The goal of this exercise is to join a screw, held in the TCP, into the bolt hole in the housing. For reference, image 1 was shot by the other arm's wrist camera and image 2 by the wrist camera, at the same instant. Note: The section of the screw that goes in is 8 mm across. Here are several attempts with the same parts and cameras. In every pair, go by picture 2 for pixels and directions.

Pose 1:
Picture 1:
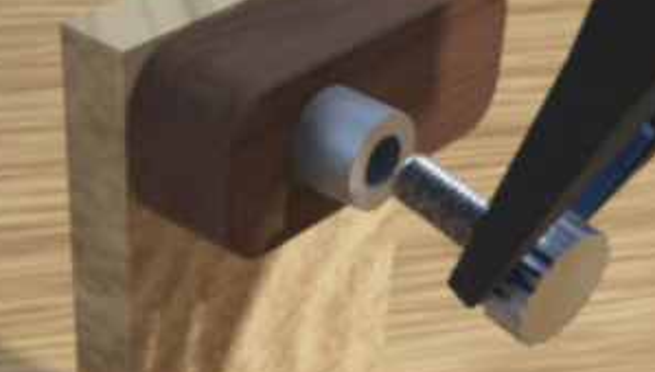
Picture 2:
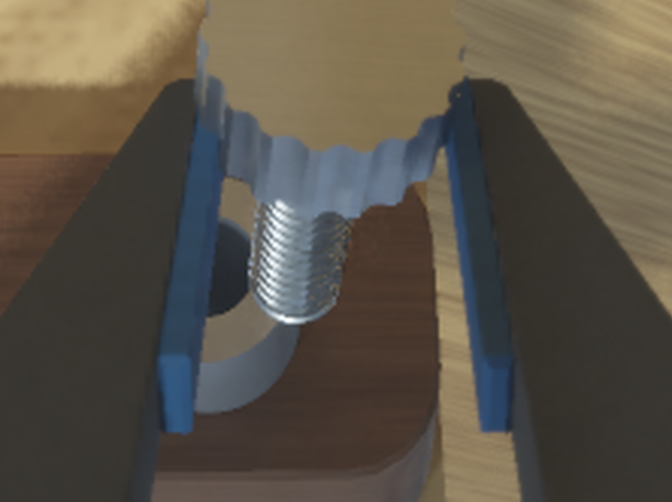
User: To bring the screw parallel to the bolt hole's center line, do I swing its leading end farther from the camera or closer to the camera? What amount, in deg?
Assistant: 7° farther
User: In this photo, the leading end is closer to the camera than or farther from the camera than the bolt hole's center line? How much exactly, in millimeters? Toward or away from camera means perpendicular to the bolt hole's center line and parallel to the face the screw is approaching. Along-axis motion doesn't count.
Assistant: 6.8 mm closer
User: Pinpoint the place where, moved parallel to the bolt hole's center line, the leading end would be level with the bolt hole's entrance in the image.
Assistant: x=296, y=329
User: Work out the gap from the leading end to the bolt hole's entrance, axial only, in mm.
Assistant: 10.5

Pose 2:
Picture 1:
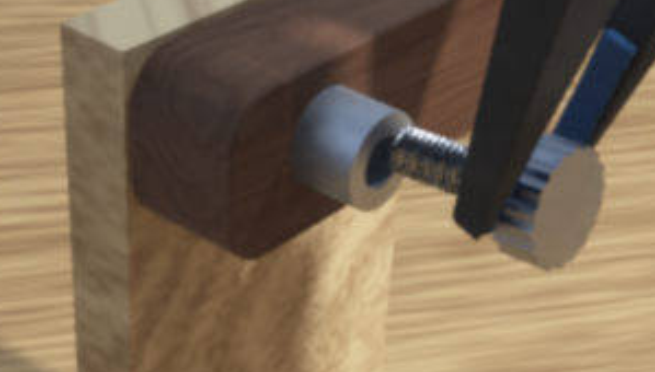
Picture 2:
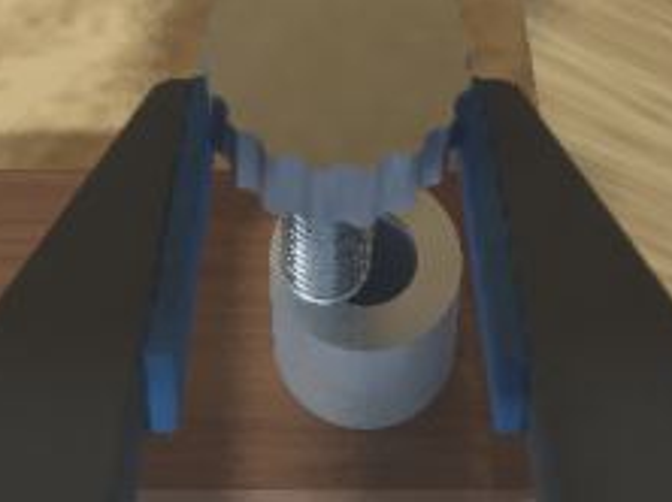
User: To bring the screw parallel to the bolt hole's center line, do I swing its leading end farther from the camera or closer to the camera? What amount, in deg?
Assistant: 6° closer
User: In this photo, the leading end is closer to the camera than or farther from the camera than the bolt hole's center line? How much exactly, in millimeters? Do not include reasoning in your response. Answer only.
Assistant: 1.3 mm closer
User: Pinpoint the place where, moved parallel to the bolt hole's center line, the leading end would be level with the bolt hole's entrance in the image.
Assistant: x=325, y=269
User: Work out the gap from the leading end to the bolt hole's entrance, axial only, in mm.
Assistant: 1.4
